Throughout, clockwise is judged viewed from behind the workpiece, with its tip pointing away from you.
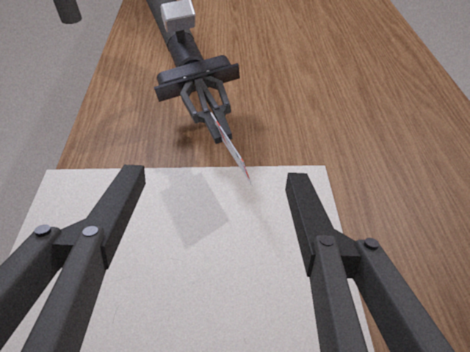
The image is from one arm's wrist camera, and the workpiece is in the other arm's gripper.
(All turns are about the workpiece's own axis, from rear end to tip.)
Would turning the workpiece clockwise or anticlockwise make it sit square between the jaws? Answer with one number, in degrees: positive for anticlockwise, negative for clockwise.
9.0
